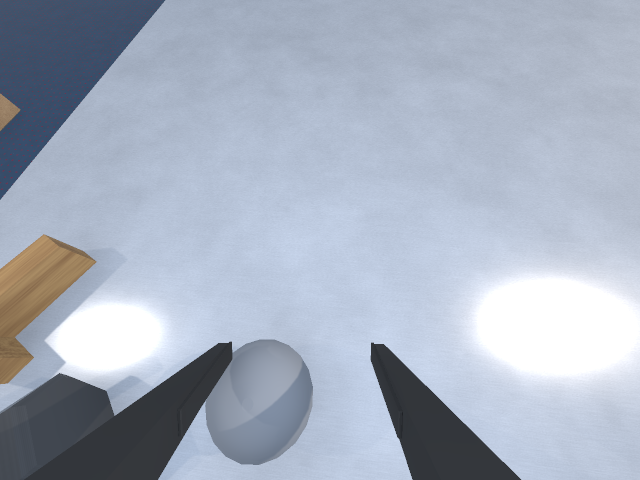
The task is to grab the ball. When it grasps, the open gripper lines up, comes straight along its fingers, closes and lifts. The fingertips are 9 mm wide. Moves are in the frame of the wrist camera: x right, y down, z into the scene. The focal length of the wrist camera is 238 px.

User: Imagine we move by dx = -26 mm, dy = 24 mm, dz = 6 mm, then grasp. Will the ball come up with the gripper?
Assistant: Yes

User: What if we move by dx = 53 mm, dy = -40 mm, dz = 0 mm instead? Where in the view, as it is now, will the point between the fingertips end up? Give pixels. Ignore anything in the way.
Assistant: [411, 268]

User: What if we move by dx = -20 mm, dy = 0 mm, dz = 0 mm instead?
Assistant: [259, 350]

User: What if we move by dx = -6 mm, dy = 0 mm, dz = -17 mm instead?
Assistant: [283, 370]

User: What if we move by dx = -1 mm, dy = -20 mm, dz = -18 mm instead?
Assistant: [294, 322]
